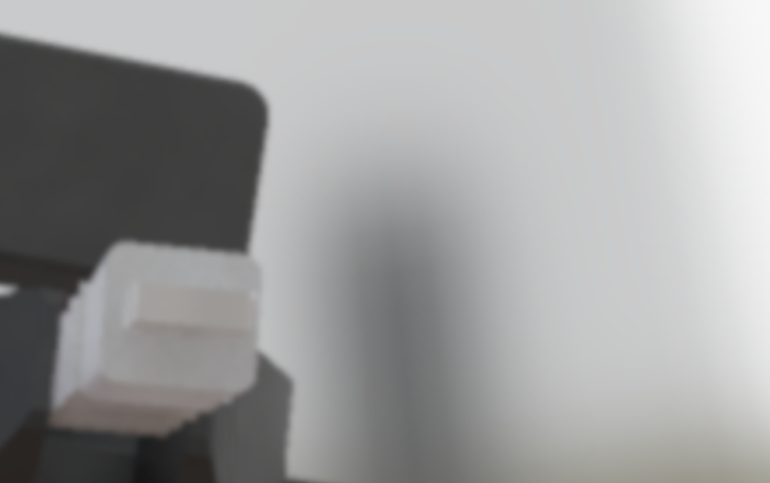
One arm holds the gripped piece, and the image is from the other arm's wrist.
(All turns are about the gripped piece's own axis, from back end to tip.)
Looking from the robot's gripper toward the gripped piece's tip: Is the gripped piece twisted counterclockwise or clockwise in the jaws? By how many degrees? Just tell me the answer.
5° clockwise
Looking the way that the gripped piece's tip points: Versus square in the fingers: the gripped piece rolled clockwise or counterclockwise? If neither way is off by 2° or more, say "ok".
clockwise
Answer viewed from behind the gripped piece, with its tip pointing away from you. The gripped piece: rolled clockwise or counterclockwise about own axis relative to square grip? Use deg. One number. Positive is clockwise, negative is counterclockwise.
5
